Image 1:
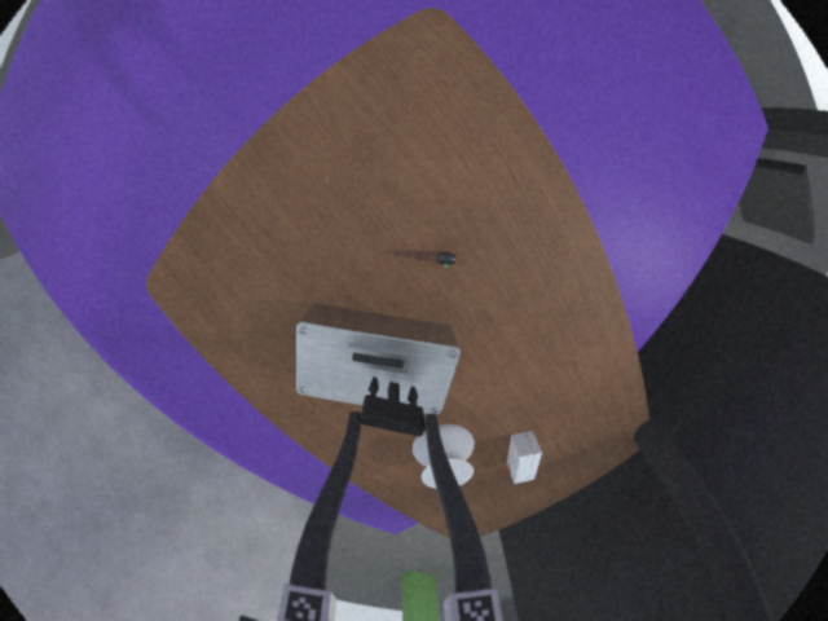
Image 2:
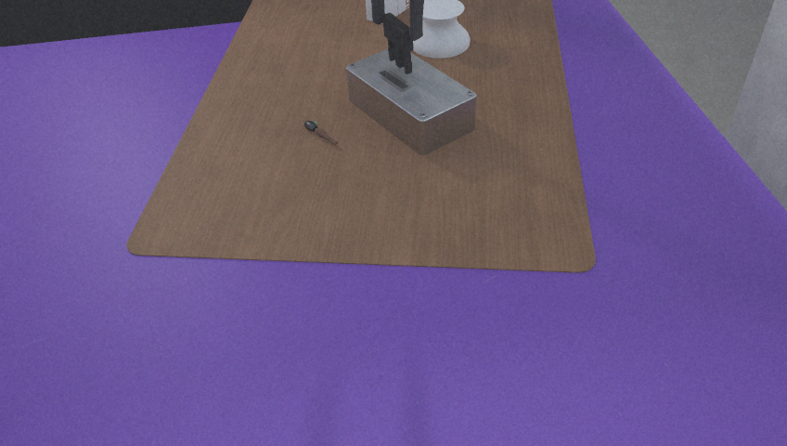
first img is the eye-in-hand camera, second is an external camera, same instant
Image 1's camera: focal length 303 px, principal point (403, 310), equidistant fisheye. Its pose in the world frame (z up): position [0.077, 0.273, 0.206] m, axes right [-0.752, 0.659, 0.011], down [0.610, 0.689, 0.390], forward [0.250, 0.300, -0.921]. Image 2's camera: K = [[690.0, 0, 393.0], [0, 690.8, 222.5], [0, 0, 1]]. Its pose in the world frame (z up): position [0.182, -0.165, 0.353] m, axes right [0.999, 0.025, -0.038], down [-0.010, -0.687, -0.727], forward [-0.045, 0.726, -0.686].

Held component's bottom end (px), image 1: (393, 385)
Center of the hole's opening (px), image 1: (378, 360)
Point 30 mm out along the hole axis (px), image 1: (374, 389)
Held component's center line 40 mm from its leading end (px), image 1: (393, 424)
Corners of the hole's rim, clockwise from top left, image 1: (352, 352), (404, 360), (403, 368), (351, 360)
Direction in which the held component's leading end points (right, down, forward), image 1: [-0.03, -0.35, 0.94]
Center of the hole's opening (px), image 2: (393, 79)
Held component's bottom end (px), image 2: (400, 66)
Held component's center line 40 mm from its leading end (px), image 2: (397, 23)
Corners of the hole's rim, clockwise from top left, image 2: (378, 72), (384, 70), (408, 86), (402, 89)
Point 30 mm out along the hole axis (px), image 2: (392, 47)
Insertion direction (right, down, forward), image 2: [0.04, 0.73, 0.69]
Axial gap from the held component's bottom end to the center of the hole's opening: 0.3 mm
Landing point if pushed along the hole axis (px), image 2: (400, 66)
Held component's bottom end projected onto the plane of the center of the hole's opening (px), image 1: (393, 385)
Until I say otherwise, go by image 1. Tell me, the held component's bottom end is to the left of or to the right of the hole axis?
Right
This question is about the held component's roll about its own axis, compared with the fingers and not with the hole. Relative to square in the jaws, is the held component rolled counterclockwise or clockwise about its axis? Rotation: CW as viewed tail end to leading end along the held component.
Clockwise
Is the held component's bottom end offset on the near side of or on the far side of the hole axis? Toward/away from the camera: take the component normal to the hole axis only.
Far side
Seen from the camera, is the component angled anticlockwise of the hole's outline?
No
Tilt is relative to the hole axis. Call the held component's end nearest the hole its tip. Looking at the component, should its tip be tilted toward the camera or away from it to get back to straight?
toward
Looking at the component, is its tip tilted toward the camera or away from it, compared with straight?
away
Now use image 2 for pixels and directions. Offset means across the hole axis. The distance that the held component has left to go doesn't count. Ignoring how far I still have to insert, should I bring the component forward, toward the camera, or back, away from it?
I should bring it forward.
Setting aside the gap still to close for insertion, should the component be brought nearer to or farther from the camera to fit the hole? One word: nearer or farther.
nearer
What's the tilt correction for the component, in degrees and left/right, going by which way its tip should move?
2° left
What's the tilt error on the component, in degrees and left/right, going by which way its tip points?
2° right
